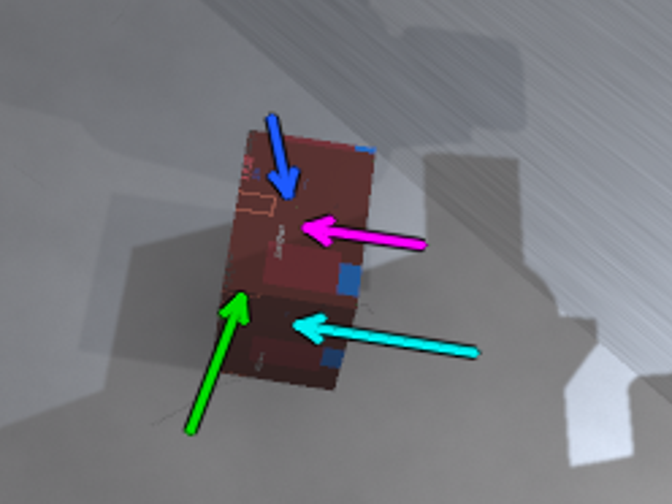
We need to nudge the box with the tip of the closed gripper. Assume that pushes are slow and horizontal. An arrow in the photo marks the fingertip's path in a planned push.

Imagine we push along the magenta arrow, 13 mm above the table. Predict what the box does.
It slides, and turns counterclockwise by about 25° (seen from above).

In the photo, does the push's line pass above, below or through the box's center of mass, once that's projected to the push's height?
Above it

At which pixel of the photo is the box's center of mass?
(291, 261)

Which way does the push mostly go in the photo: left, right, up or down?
left

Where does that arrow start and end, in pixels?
From (422, 245) to (307, 227)
